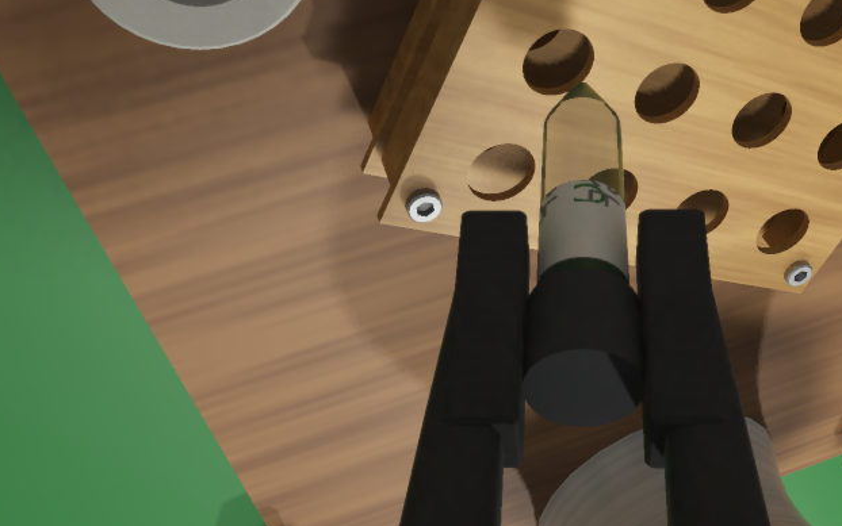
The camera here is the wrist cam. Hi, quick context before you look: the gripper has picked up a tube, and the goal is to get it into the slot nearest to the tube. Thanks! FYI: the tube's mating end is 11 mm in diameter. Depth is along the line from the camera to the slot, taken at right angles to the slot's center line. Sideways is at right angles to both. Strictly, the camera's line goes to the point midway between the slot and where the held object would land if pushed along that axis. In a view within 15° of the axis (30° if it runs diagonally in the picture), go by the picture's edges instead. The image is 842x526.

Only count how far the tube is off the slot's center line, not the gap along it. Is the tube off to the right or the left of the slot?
It's off to the right.
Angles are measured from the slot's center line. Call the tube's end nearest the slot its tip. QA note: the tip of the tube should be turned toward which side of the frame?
Left
